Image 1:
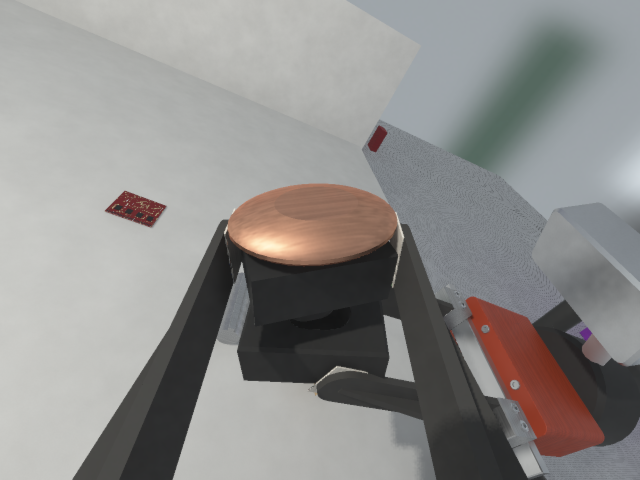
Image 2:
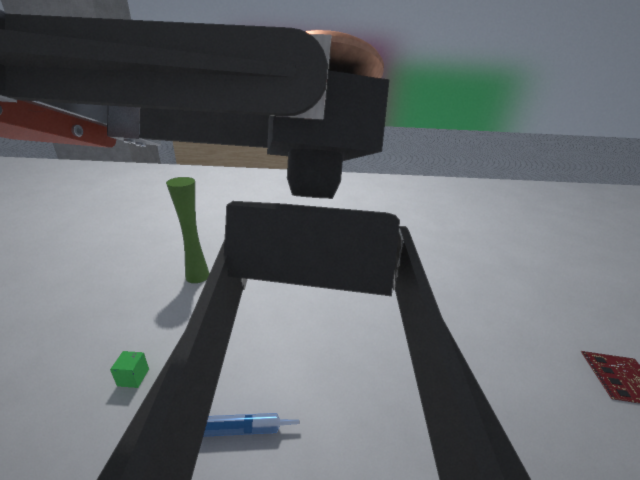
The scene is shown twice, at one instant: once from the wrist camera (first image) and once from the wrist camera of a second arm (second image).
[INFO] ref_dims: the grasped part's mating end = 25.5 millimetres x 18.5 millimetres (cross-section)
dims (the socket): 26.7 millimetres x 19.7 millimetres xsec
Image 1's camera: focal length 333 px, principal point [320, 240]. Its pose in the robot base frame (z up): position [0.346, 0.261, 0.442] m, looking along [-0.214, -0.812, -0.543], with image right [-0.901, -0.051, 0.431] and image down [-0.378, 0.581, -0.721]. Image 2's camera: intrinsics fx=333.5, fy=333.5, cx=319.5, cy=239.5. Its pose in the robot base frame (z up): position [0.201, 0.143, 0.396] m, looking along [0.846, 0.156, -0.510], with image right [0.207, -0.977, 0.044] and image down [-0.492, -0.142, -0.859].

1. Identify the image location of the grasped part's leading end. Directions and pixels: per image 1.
[309, 306]
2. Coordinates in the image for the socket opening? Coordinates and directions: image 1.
[318, 309]
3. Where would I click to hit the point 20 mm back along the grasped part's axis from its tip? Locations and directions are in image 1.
[312, 270]
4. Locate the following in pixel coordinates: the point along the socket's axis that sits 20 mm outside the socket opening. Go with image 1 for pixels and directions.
[319, 274]
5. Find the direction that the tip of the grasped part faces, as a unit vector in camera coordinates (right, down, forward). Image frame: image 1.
[-0.07, 0.78, 0.62]
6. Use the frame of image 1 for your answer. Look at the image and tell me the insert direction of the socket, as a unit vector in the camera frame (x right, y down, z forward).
[-0.02, 0.79, 0.62]
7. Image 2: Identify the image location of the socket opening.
[313, 206]
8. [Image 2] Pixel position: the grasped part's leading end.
[311, 196]
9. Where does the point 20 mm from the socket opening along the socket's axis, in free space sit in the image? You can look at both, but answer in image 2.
[318, 149]
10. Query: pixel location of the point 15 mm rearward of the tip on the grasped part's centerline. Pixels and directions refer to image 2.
[314, 154]
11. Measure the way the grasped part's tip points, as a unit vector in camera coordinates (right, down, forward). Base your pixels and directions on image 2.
[-0.07, 0.98, 0.16]
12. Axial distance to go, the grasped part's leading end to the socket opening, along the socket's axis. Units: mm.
3.5 mm
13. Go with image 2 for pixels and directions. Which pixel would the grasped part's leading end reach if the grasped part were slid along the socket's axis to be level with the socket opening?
[311, 206]
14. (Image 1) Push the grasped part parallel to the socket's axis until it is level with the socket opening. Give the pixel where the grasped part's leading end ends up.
[309, 311]
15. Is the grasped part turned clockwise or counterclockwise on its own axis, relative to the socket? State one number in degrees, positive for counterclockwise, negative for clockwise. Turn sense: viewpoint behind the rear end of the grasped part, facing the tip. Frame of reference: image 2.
19.9
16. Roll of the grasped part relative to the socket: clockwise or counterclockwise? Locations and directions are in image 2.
Counterclockwise
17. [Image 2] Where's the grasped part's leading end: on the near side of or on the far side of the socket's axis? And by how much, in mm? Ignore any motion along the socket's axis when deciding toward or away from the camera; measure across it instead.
3.9 mm to the far side
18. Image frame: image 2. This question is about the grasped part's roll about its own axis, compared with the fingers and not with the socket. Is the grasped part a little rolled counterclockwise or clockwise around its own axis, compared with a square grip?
Counterclockwise
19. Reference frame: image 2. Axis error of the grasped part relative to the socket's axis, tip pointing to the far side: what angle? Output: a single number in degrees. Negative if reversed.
2.8
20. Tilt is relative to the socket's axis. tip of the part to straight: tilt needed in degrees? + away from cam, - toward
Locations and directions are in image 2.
-2.8°
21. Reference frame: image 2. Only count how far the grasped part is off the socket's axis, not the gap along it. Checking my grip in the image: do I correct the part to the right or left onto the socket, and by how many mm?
Right, 0.9 mm
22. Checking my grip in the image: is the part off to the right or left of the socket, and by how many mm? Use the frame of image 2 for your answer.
Left, 0.9 mm
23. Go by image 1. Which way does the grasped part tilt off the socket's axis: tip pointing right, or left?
Left
